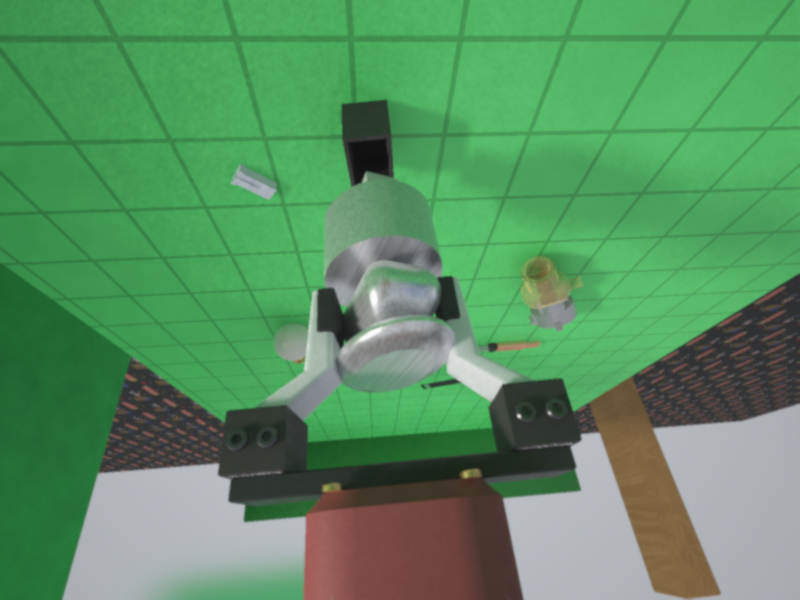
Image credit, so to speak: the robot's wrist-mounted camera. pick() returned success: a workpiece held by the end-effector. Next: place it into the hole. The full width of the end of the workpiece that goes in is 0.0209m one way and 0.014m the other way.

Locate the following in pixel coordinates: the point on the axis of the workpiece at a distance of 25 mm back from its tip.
(379, 236)
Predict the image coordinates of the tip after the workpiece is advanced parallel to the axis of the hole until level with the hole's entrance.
(372, 178)
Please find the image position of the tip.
(374, 193)
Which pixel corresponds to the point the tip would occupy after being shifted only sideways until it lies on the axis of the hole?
(371, 178)
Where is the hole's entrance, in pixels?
(370, 163)
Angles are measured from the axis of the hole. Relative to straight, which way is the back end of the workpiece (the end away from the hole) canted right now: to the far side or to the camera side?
Camera side
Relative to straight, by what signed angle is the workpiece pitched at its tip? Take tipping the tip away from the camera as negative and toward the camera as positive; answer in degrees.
-2°
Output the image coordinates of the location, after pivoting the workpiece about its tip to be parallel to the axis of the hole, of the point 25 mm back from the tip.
(377, 238)
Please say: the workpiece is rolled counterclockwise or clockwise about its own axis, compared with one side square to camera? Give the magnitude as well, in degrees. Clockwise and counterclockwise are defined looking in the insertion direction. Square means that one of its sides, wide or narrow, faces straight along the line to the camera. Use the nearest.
24° clockwise
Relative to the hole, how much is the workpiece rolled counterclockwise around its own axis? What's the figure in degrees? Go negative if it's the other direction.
-25
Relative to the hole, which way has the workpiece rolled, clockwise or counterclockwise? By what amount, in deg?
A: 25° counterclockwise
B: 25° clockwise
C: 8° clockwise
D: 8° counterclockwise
B
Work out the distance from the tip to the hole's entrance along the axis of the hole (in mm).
8.9
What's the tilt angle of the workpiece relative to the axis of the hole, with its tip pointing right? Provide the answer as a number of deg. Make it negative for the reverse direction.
-1
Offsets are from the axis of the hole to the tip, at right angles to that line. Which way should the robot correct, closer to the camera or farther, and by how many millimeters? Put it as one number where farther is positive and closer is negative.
-8.1 mm
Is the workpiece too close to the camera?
No.
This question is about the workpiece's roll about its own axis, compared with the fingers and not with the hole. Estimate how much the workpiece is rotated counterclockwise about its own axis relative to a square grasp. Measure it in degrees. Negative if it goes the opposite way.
-24
